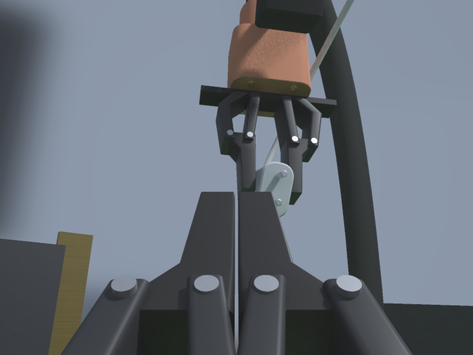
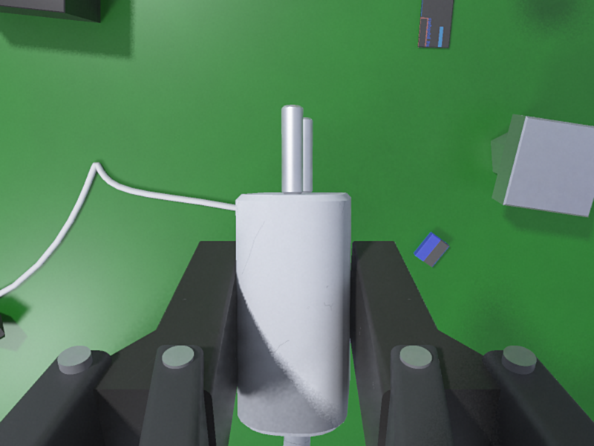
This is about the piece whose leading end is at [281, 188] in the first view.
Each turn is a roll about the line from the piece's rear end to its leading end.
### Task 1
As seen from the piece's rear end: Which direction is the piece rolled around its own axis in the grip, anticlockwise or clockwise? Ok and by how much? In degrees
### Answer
Anticlockwise, 7.4°

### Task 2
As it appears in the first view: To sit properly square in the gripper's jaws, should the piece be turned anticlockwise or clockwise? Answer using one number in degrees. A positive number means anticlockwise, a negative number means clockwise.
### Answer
7.4

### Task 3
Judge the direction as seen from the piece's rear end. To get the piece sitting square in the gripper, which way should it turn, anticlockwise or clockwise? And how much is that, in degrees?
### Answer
Clockwise, 7.4°

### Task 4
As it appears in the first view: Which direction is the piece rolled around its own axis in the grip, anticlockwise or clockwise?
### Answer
Clockwise
